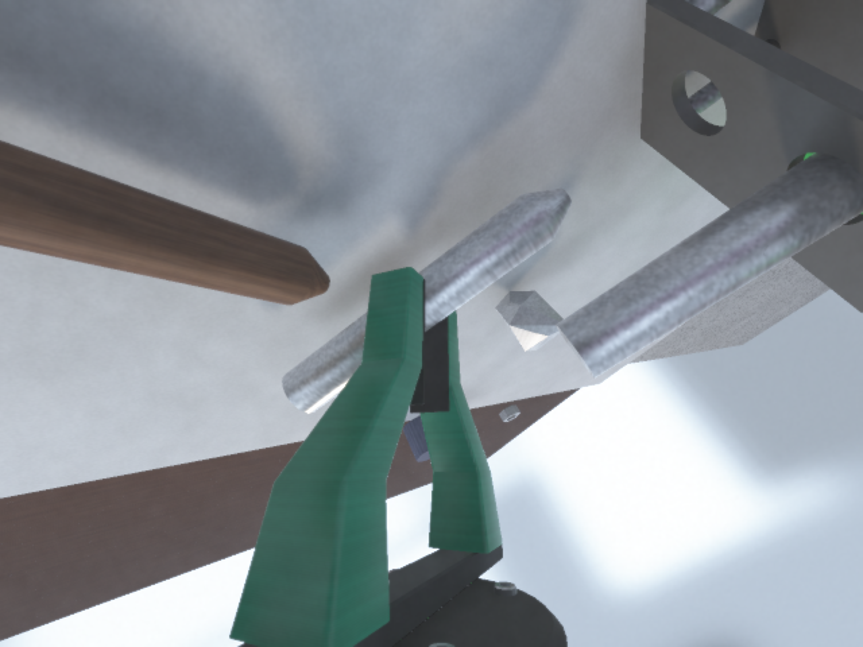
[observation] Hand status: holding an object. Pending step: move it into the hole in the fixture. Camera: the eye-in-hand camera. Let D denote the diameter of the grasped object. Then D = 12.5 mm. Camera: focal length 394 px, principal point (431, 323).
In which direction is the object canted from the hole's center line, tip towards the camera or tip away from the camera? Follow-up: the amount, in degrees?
Towards, 0.3°
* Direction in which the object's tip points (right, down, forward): [0.79, -0.57, -0.20]
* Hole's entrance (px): (697, 104)
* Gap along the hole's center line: 30.9 mm

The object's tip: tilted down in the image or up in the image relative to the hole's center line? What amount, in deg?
Up, 0.2°
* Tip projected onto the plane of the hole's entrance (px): (695, 100)
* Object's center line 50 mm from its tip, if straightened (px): (391, 324)
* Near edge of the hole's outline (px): (718, 89)
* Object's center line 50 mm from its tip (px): (391, 324)
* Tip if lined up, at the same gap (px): (568, 199)
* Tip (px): (566, 195)
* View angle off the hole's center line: 60.2°
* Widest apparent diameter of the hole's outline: 71 px
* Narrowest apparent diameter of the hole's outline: 47 px
